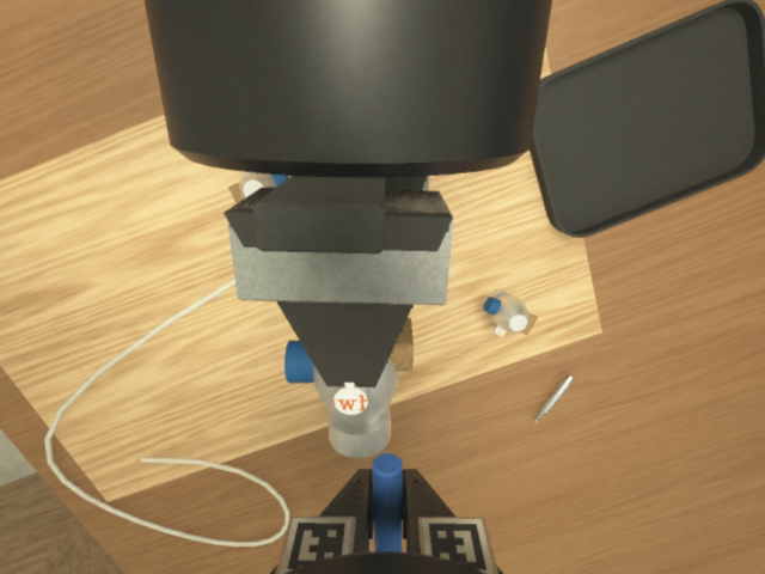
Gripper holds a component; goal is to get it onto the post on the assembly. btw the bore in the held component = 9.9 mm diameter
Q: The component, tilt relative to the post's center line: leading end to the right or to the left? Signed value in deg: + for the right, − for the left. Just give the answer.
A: +1

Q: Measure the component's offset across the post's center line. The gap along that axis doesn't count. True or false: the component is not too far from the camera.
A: False

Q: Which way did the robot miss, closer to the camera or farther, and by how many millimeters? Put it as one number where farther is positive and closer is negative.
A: +6.2 mm

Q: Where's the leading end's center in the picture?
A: (360, 434)

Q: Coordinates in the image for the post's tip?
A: (387, 463)

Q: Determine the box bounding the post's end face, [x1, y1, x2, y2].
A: [374, 453, 399, 473]

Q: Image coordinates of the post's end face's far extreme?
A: (386, 453)

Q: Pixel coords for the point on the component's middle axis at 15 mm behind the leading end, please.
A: (358, 396)

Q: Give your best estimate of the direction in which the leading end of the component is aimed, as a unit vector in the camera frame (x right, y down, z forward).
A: [0.02, 0.91, 0.42]

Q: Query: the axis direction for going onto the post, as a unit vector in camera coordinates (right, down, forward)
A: [0.01, 0.91, 0.40]

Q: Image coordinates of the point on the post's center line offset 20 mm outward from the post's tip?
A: (386, 410)

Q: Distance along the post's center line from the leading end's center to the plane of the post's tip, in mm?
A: 5.6 mm

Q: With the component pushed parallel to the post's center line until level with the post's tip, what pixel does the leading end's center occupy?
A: (360, 448)

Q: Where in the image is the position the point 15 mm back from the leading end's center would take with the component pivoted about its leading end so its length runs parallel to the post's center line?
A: (358, 395)
